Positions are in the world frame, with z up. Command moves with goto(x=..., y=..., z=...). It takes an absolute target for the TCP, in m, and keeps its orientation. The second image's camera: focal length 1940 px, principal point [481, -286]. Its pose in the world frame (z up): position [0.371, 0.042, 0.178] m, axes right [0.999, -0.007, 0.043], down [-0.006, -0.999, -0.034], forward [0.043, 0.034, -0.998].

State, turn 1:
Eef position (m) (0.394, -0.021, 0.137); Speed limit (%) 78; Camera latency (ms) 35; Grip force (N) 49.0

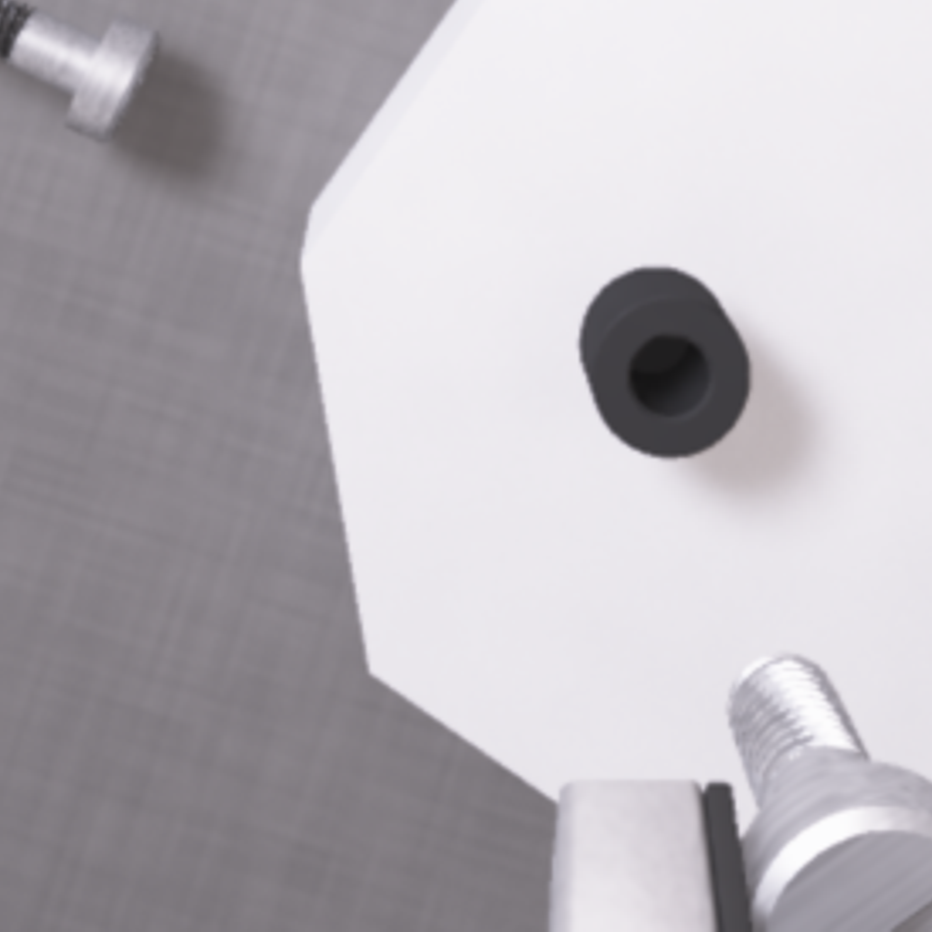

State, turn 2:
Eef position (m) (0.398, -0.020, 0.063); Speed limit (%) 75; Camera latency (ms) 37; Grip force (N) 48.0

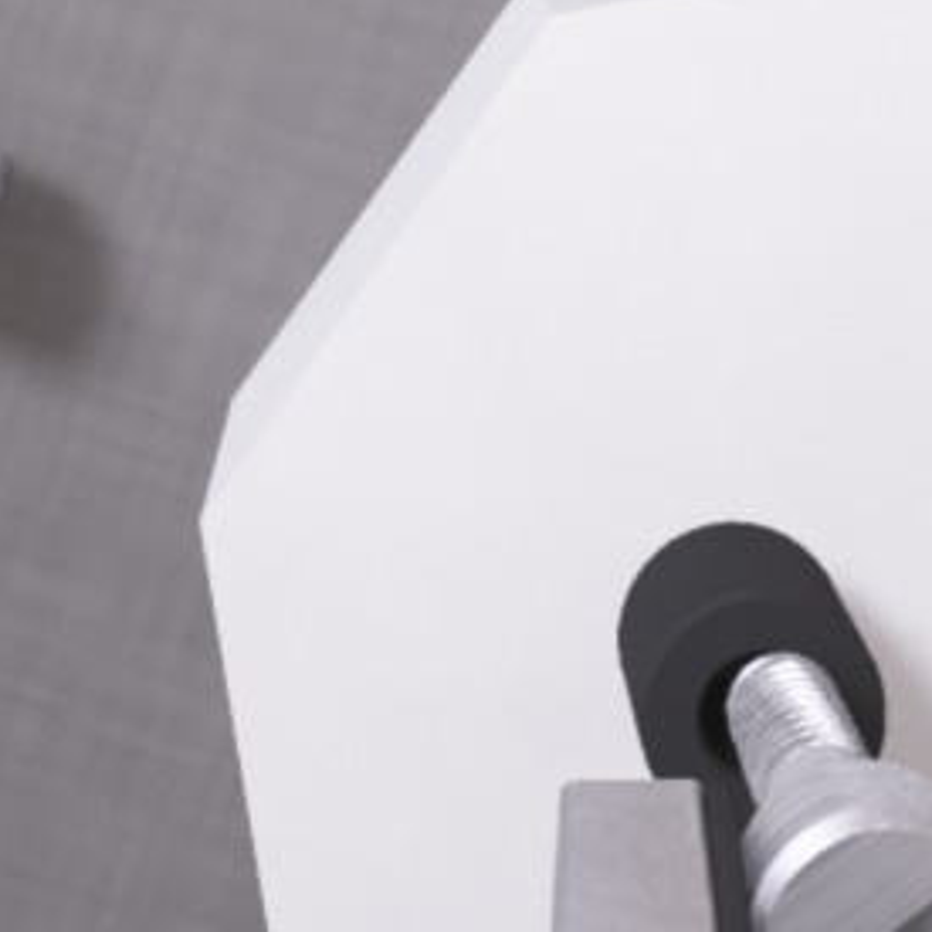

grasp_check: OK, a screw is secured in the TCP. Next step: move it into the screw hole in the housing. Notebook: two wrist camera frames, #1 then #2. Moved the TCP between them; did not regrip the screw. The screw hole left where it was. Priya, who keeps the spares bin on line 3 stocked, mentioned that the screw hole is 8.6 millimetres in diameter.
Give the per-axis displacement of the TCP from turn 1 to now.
(0.004, 0.001, -0.074)

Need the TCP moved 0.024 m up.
goto(x=0.398, y=-0.020, z=0.087)

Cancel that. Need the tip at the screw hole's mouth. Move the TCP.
goto(x=0.397, y=-0.021, z=0.062)

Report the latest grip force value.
48.0 N
